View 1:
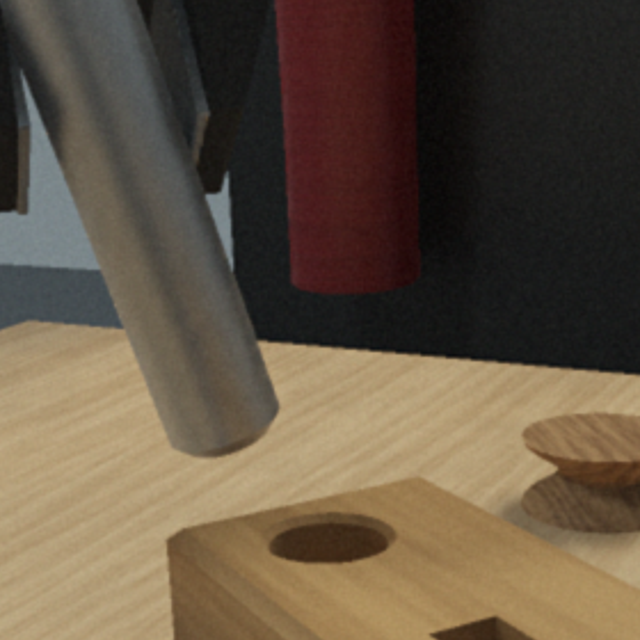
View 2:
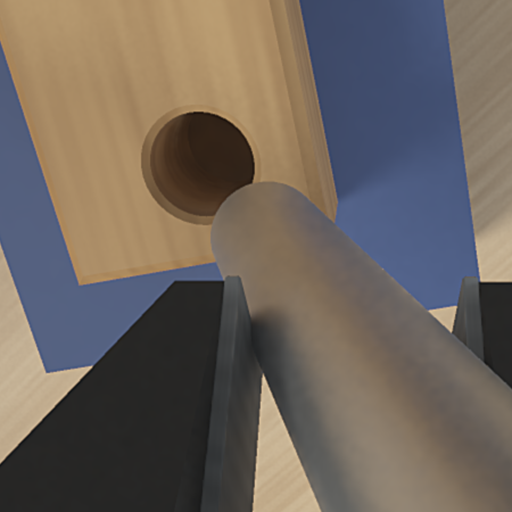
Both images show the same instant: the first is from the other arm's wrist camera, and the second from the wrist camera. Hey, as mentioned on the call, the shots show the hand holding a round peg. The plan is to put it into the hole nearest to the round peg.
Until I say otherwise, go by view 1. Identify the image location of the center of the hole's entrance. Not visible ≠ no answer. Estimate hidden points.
x=327, y=536
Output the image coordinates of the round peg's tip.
x=229, y=438
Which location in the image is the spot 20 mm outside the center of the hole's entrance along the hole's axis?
x=322, y=379
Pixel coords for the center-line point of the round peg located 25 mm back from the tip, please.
x=158, y=247
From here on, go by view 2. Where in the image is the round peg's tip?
x=264, y=233
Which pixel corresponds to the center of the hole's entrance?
x=201, y=166
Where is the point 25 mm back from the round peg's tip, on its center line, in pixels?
x=306, y=293
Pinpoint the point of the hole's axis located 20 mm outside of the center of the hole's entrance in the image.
x=168, y=197
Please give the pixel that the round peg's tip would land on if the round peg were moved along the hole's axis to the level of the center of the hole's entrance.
x=274, y=211
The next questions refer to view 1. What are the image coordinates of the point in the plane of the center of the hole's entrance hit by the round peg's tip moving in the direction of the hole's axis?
x=235, y=531
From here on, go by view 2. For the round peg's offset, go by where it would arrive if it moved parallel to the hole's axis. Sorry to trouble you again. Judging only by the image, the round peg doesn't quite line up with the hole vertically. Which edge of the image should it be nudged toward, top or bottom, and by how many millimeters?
Top, 6 mm
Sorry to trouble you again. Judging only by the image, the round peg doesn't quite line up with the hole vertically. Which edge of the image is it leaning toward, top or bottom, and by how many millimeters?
Bottom, 6 mm
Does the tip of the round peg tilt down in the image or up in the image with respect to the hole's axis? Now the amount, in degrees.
0°
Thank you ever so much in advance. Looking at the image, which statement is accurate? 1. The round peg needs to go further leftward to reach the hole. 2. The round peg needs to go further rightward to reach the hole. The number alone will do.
1
